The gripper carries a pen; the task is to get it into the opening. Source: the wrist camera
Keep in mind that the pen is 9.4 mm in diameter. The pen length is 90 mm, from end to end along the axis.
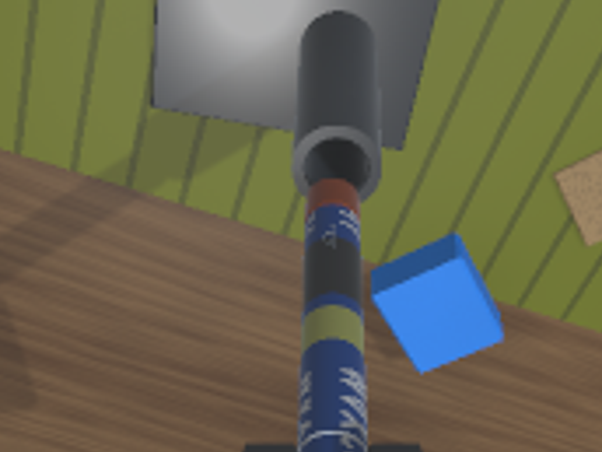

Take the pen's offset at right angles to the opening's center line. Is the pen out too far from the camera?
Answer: Yes
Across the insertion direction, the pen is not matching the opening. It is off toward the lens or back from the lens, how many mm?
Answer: Back from the lens, 1.8 mm.
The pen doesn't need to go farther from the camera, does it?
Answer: No, it doesn't.
